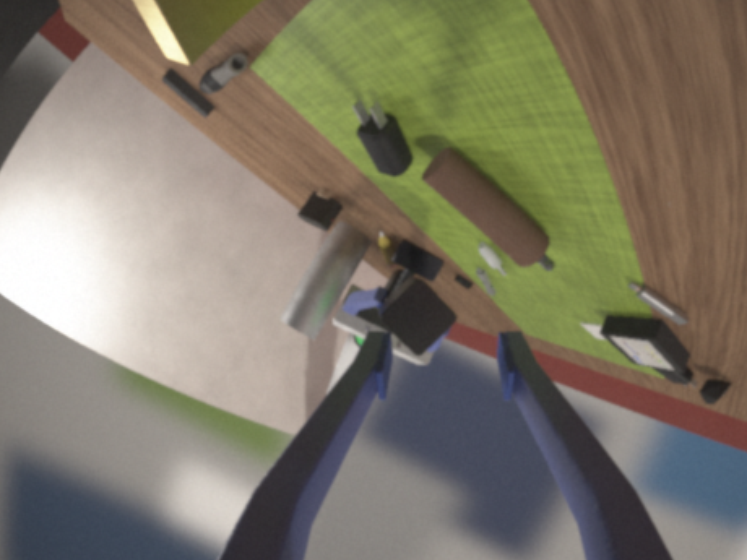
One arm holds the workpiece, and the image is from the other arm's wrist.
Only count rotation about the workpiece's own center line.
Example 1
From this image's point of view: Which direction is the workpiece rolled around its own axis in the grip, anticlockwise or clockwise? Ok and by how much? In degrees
clockwise, 19°

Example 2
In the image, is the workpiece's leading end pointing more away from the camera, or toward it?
toward
